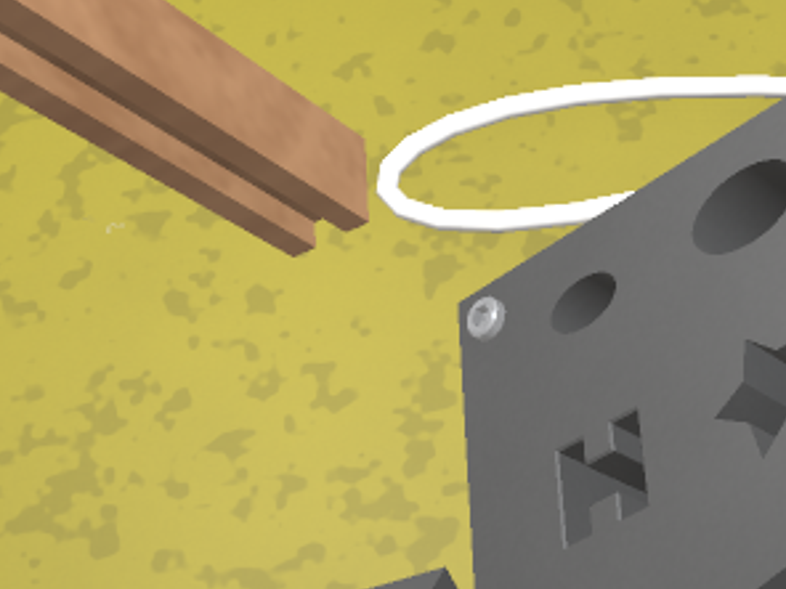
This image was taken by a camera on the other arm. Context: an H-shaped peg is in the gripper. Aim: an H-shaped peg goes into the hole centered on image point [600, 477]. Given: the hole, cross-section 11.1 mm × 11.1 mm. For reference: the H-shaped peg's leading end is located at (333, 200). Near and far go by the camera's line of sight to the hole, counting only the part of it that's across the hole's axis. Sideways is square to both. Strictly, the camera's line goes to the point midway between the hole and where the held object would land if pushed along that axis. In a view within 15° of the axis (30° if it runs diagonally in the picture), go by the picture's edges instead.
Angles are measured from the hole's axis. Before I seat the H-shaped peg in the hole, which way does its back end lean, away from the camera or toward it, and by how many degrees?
Toward the camera, by 8.0 degrees.
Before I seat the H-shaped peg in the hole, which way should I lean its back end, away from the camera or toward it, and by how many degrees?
Away from the camera, by 8.0 degrees.
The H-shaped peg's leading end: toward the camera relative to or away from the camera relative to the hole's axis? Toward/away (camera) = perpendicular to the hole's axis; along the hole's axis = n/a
Away
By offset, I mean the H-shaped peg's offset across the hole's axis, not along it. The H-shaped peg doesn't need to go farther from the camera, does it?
No, it doesn't.
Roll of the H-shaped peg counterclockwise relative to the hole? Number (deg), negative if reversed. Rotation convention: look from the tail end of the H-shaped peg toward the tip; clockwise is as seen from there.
-2.4
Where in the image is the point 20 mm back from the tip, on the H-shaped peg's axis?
(184, 107)
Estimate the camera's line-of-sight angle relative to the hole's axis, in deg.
48.4
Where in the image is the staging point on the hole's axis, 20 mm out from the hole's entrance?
(448, 410)
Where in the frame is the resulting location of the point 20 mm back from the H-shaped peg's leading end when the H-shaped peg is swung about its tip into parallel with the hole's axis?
(166, 110)
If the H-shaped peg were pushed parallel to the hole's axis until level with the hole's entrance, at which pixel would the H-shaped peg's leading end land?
(441, 259)
